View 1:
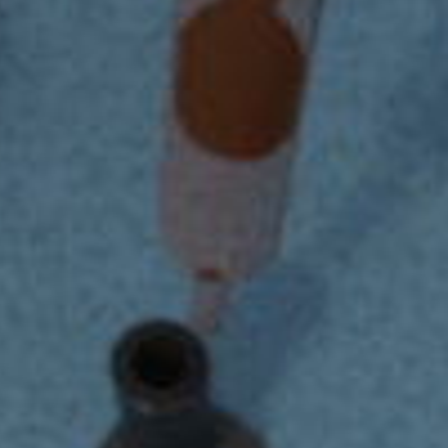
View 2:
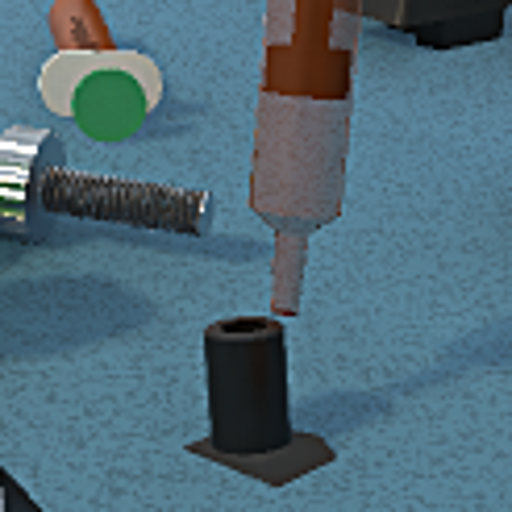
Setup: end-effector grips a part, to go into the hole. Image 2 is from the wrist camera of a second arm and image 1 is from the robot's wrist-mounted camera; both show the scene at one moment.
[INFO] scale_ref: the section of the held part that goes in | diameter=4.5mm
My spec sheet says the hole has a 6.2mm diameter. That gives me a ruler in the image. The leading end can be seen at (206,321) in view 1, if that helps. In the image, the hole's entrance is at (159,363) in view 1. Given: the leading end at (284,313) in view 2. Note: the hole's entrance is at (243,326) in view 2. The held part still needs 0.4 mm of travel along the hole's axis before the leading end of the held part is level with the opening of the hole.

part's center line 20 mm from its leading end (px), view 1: (224,183)
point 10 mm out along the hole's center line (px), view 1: (150,307)
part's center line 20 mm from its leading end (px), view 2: (298,163)
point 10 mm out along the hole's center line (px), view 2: (238,252)
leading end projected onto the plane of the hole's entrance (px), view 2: (284,316)
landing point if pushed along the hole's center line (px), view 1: (206,323)
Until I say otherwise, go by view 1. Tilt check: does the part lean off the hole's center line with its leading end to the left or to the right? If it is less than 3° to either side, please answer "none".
left
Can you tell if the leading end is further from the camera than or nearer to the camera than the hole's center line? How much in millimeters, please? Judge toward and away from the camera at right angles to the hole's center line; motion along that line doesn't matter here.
4.0 mm further
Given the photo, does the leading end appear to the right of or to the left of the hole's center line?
right
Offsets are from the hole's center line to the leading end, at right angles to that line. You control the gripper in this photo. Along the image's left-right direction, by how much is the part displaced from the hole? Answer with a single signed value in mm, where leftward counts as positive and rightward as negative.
-5.6 mm
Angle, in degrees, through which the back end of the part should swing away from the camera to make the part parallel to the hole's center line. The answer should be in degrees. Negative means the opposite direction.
-4
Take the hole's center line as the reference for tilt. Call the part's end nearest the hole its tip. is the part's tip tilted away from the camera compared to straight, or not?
no
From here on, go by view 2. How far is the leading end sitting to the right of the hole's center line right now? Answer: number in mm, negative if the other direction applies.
5.5
